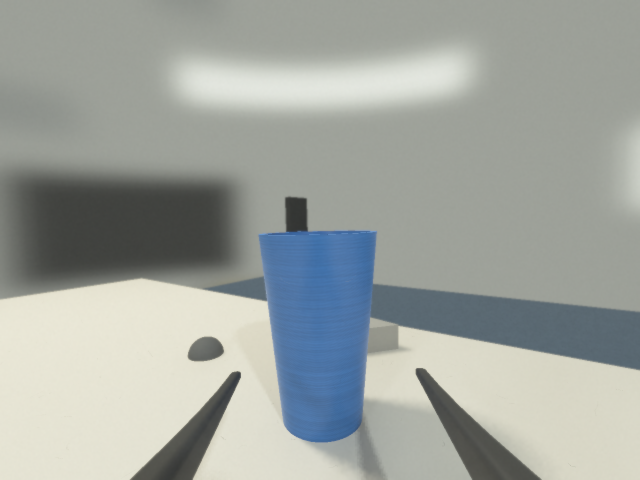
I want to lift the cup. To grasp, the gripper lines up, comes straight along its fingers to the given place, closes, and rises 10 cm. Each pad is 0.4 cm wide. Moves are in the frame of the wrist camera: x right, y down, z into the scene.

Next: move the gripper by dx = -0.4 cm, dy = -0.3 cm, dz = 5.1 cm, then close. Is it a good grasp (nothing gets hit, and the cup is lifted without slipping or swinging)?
Yes.

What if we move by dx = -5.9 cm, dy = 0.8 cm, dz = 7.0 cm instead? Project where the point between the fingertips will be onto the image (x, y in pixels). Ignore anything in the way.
(233, 339)

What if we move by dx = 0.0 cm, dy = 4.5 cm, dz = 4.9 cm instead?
(325, 414)

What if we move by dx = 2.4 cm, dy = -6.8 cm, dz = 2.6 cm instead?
(374, 215)

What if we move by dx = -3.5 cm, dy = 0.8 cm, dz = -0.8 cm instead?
(240, 401)
